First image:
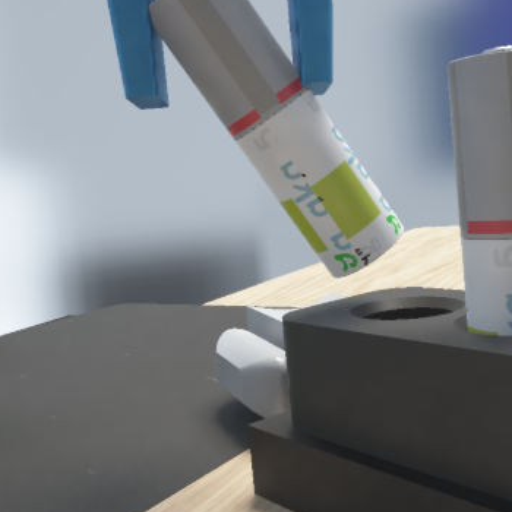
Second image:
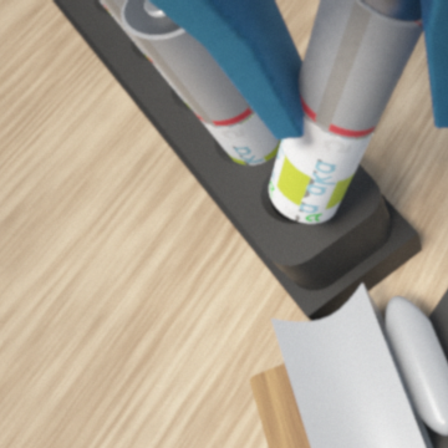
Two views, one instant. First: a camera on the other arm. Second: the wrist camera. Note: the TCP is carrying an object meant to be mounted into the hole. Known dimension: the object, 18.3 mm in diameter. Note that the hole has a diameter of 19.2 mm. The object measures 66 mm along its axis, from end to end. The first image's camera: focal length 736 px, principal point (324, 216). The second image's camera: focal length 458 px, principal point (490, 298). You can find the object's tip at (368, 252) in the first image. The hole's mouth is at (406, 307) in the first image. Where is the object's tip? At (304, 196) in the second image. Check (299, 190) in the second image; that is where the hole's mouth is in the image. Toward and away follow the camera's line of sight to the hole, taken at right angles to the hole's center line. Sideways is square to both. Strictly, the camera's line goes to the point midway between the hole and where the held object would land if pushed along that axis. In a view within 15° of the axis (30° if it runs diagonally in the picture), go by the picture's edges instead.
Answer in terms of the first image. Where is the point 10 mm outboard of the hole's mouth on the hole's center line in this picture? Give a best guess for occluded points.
(402, 257)
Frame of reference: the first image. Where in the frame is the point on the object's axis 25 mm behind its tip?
(300, 155)
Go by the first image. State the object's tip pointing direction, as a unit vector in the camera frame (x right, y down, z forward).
[0.57, 0.80, 0.19]
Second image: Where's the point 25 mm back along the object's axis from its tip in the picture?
(327, 136)
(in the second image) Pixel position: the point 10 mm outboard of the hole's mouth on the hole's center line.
(286, 172)
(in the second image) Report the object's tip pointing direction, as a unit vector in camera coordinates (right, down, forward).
[-0.52, 0.41, 0.75]
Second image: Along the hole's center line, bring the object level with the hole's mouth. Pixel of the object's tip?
(316, 215)
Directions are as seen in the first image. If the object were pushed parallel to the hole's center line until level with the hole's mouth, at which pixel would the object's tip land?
(372, 302)
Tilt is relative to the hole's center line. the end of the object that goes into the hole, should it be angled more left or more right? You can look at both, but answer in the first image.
left
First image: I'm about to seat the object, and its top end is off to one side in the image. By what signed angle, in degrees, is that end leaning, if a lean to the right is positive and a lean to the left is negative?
-29°
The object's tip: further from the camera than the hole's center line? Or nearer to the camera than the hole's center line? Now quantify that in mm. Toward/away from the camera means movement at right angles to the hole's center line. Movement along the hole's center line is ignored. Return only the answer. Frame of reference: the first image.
Further, 7.9 mm
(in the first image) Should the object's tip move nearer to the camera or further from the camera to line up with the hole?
Nearer
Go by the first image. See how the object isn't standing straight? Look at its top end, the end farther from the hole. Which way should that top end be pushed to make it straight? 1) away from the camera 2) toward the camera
1
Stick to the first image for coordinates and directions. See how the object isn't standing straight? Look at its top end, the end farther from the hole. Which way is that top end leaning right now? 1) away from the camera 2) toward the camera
2
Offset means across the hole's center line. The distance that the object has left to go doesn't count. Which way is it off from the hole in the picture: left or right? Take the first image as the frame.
Left
